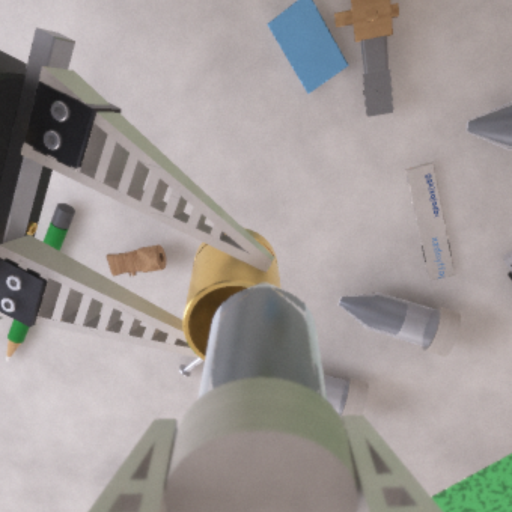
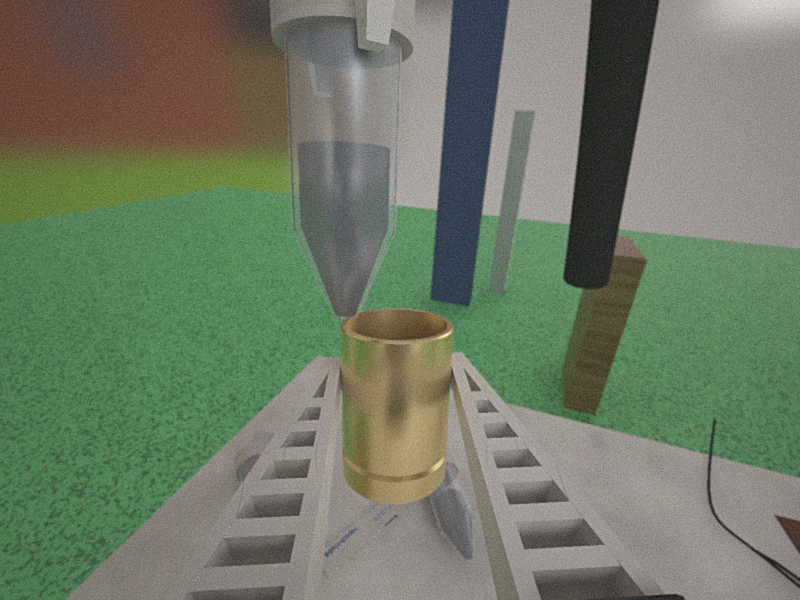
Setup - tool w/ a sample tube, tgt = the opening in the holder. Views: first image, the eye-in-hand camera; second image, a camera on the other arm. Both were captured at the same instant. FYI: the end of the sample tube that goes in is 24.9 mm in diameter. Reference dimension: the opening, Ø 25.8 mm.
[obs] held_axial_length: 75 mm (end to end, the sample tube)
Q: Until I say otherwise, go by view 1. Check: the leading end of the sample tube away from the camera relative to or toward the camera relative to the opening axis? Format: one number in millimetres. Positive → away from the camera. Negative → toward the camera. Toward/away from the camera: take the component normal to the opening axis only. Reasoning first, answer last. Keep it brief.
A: View 1: leading end at (264, 292), opening at (234, 327)
View 2: leading end at (345, 316), opening at (397, 322)
Let g be the gap along the axis, d the offset away from view 1's camera, and s the offset to the right in view 1
s ≈ 8.4 mm
In view 1 it looks -9.6 mm out along the axis: 0.5 g + 0.87 d - 0.05 s = -9.6
In view 2 it looks 1.4 mm out along the axis: 0.95 g + 0.14 d + 0.27 s = 1.4
Solving: g = 0.7 mm, d = -11.0 mm
Answer: -11.0

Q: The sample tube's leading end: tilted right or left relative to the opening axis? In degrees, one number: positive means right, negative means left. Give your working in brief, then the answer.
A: Leading end at (264, 292)
50 mm back along its center line: (262, 407)
If it were straight, that would be at (273, 407)
The difference has a component of 10.6 px left
At about 5.19 px/mm, that's 10.6 / 5.19 = 2.0 mm
Its back end leans asin(2.0 / 50) = 2° that way, so its leading end points right
Answer: 2

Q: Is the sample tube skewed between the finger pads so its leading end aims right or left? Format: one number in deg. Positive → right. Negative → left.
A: 2
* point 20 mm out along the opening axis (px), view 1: (233, 367)
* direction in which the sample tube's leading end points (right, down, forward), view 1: [0.00, -0.50, 0.87]
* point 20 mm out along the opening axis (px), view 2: (398, 244)
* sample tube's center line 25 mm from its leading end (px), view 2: (345, 219)
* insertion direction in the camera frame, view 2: [-0.02, 0.97, 0.24]
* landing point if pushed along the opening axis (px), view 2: (345, 318)
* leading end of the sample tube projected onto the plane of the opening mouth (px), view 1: (264, 291)
